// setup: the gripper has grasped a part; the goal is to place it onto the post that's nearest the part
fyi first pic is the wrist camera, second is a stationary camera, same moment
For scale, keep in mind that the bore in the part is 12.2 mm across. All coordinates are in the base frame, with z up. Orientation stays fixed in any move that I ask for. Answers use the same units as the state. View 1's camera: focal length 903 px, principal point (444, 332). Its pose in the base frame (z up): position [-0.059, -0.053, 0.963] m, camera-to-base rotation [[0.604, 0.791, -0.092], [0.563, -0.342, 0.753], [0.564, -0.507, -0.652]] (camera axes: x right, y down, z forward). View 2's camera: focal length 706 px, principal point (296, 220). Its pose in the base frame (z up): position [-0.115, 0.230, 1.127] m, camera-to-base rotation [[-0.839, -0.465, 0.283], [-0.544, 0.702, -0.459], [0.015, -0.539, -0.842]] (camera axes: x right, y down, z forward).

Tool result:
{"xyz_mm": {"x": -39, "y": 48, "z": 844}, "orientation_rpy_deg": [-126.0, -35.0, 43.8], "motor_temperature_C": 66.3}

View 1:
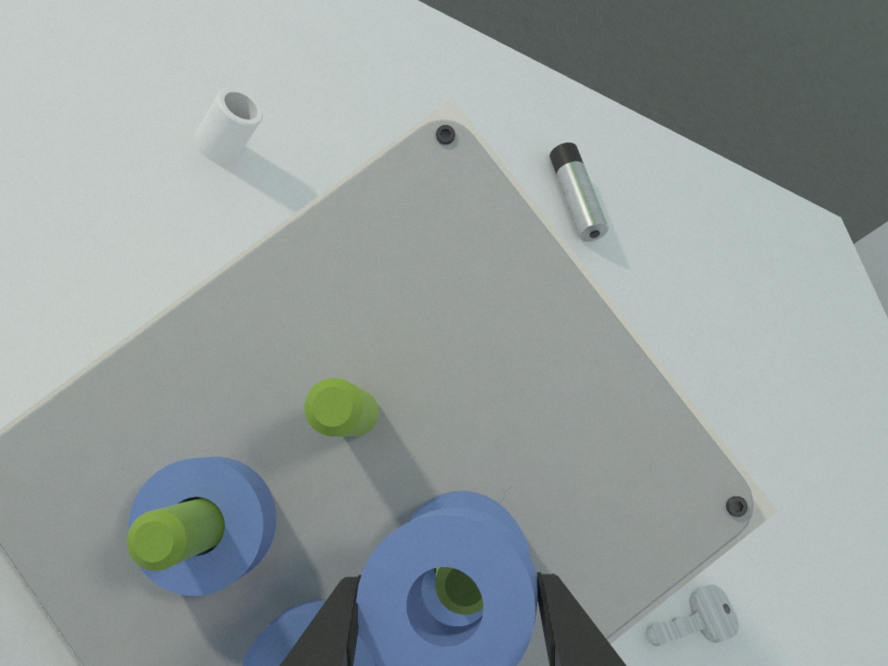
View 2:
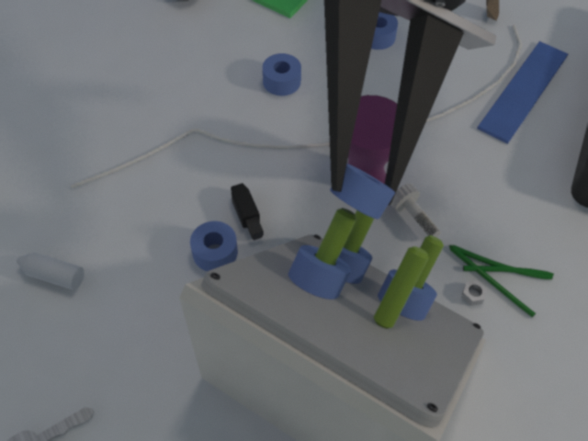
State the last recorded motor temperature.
66.3 C
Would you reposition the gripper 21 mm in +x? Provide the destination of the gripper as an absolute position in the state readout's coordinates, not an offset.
{"x": -18, "y": 48, "z": 844}
